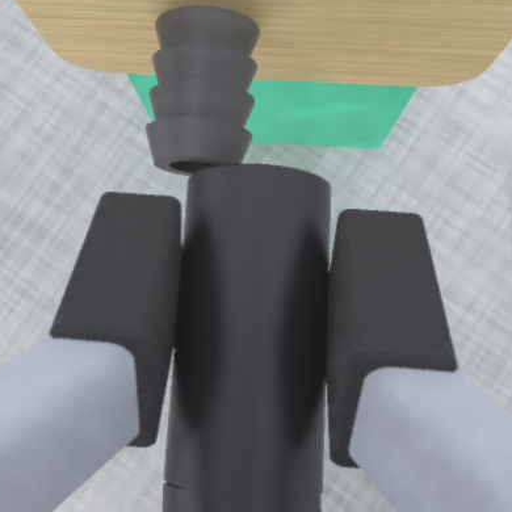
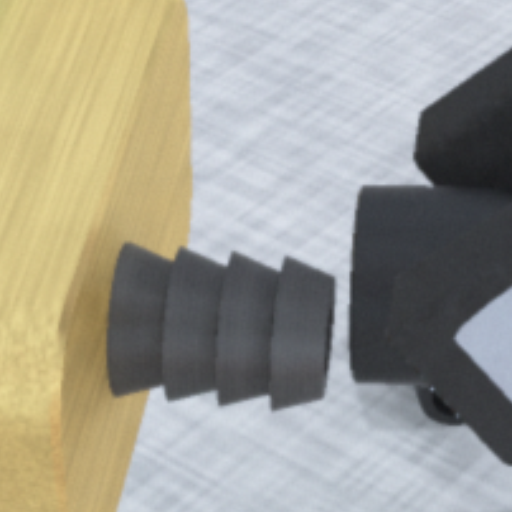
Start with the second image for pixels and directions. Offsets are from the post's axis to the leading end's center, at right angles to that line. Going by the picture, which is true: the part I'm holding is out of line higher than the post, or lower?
higher

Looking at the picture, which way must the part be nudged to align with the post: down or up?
Down

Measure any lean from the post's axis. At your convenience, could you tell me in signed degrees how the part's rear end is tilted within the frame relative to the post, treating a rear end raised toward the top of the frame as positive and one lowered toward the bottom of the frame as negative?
+3°

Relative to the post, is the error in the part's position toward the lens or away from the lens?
Away from the lens

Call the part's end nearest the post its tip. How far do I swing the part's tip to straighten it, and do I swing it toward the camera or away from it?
2°, toward the camera

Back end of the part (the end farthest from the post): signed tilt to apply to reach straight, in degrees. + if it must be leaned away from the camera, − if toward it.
2°

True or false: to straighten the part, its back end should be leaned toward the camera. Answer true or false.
false
